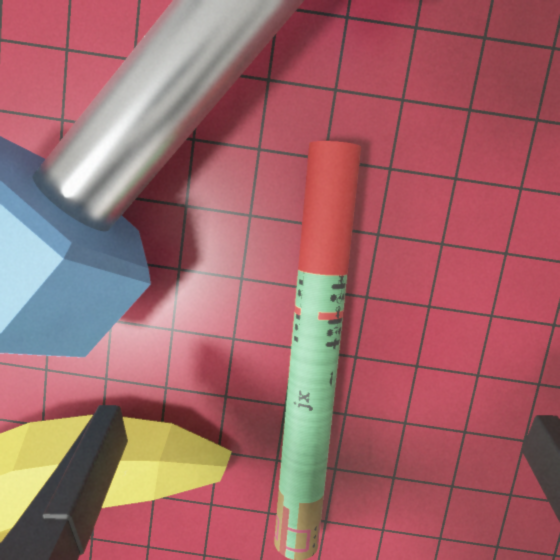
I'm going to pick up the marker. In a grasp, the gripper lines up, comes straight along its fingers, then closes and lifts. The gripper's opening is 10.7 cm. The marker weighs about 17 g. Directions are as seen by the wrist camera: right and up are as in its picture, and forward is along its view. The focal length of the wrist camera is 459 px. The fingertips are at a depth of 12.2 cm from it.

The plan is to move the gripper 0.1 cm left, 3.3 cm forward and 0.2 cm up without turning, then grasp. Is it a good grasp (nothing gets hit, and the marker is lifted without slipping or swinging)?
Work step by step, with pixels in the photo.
Open fingertips: (154, 386) and (470, 393)
Their height above the table: 0.9 cm
Way in: clear.
The fingers overlap it by 0.9 cm from their tips.
Width at the pads: 1.5 cm
Once gripped, the pads press on it about 5° from head-on.
Weight: about 17 g
Center of mass: (314, 357)
The pads can hold that.
Answer: Yes.
